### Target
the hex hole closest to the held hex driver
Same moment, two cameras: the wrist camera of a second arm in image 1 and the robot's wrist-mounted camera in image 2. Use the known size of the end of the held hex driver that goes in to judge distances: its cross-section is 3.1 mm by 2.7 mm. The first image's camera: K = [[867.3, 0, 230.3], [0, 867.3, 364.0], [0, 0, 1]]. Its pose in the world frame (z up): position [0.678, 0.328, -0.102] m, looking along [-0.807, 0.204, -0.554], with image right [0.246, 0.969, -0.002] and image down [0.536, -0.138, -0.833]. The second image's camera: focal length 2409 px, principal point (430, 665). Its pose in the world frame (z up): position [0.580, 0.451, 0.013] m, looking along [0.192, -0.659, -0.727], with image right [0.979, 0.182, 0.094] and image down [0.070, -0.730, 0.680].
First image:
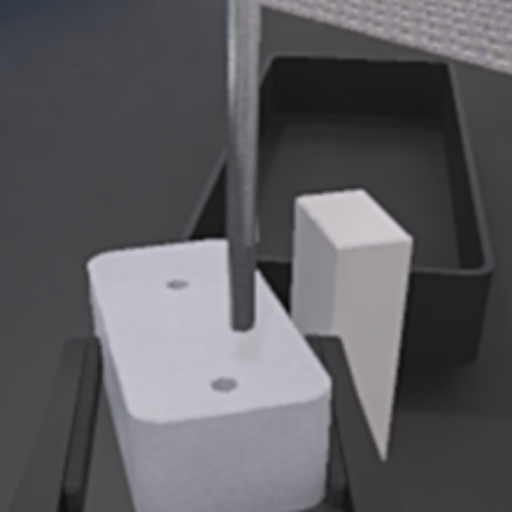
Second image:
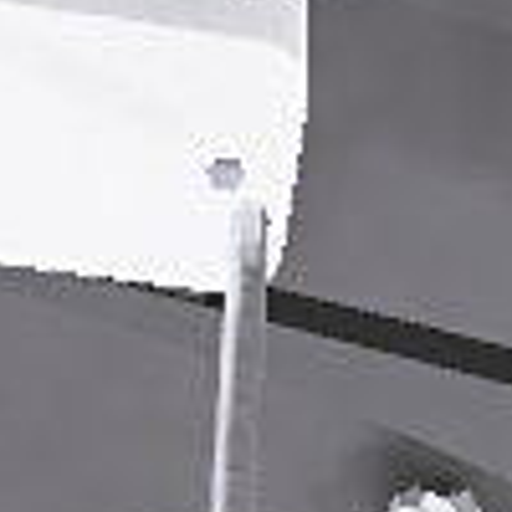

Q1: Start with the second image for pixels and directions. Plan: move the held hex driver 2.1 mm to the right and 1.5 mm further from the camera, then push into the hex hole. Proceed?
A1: Not yet. That move goes the wrong way. Twist the held hex driver 4° clockwise, as seen from its tail end. Shift the held hex driver 2.1 mm to the left and 1.5 mm further from the camera. Then push it straight in.
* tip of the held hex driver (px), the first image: (241, 328)
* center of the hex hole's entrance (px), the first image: (224, 384)
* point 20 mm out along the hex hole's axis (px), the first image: (219, 221)
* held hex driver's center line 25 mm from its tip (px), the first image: (242, 93)
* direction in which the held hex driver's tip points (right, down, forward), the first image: [0.00, 0.87, 0.49]
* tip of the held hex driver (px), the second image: (251, 214)
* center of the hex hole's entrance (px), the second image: (226, 174)
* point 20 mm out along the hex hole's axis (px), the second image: (220, 314)
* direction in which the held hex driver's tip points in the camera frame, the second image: [-0.02, -0.66, 0.75]
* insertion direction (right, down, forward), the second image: [-0.04, -0.68, 0.73]
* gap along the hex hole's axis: 8.2 mm
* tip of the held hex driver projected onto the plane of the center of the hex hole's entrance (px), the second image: (252, 160)
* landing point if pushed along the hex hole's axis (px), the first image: (242, 391)
